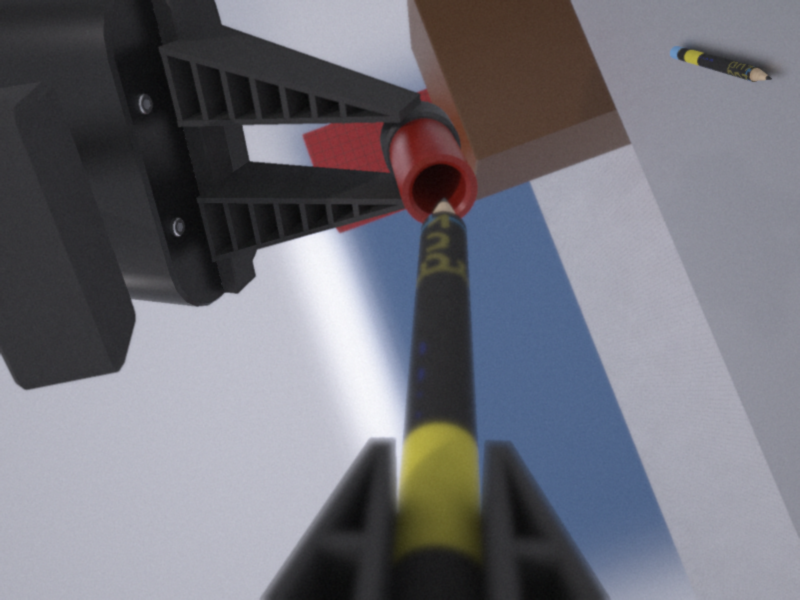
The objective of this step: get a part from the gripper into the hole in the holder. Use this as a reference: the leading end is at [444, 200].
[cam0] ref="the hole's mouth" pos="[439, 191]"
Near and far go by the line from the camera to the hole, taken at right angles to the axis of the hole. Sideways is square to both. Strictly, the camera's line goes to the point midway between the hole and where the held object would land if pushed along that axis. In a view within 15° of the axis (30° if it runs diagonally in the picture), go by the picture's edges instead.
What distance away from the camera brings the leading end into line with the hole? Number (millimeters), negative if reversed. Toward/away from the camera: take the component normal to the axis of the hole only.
+0.9

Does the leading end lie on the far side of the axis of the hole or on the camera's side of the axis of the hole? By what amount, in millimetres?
0.9 mm to the camera's side

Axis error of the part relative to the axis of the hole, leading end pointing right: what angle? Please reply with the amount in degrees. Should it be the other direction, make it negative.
+9

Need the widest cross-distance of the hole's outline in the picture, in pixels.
55

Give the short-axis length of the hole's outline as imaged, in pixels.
51

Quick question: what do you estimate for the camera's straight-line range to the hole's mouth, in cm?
15.9 cm

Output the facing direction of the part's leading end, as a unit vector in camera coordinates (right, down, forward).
[0.06, -0.50, 0.86]

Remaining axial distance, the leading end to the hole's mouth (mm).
7.5 mm

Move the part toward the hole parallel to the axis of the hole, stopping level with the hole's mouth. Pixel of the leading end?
[438, 187]
